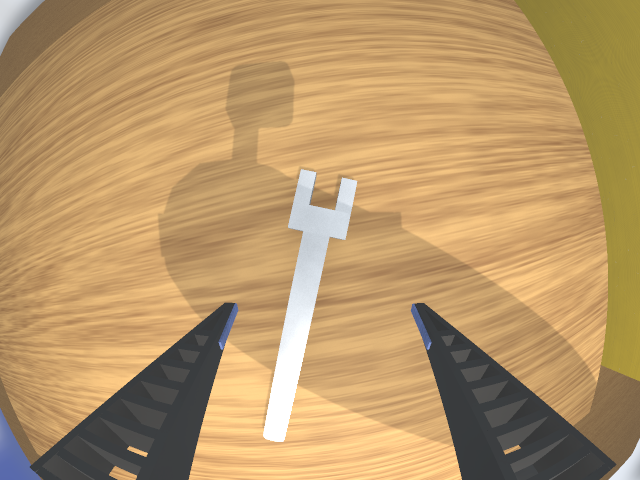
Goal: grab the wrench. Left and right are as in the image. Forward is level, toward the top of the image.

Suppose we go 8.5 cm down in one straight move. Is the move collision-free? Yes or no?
No
